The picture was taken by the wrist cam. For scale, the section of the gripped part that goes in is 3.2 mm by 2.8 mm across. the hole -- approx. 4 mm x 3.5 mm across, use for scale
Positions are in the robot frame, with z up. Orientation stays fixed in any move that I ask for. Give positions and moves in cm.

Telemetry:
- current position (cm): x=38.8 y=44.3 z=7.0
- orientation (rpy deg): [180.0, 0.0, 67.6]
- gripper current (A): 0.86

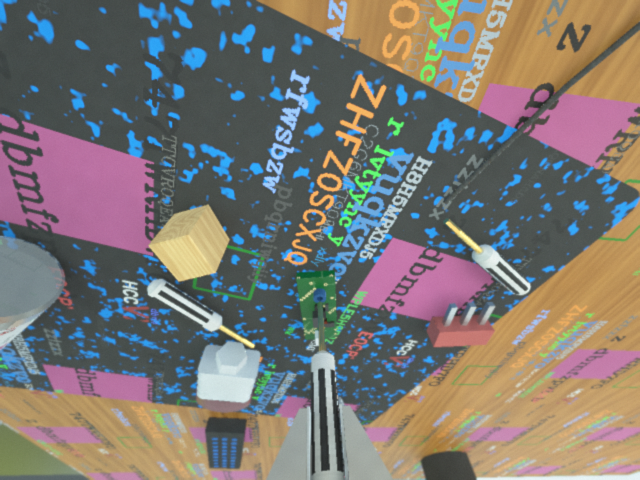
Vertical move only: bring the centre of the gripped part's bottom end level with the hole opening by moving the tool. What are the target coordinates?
x=38.8 y=44.3 z=6.7
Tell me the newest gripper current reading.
0.86 A
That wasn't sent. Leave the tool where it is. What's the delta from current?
x=0.0 y=0.0 z=0.0
